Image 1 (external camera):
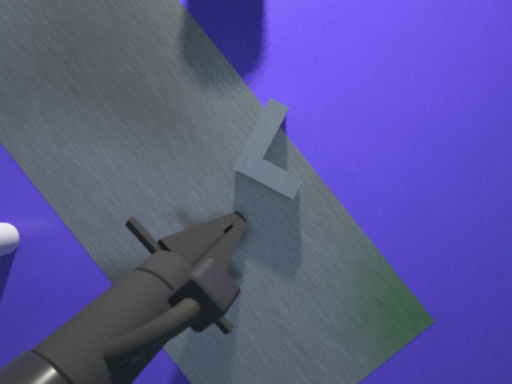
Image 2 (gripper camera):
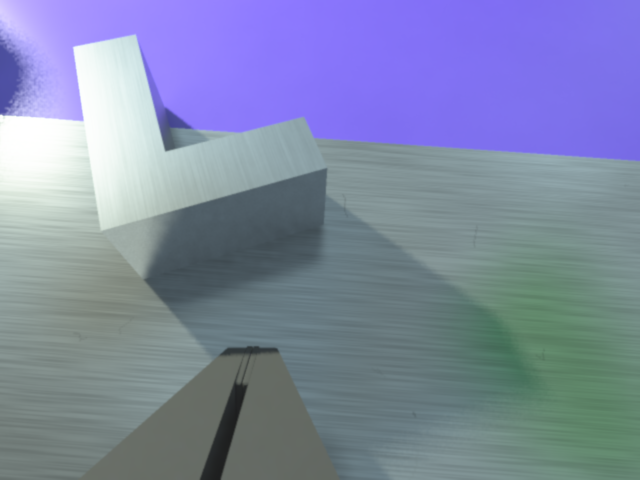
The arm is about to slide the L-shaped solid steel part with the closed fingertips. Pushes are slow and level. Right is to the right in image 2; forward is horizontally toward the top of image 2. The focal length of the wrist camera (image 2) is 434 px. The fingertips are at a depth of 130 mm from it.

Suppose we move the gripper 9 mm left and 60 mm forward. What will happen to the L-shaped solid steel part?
It slides, and turns counterclockwise by about 15° (seen from above).

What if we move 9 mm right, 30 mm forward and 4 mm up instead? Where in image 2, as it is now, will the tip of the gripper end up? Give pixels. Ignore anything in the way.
(287, 274)

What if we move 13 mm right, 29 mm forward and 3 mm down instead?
(298, 285)

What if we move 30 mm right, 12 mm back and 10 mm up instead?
(356, 412)
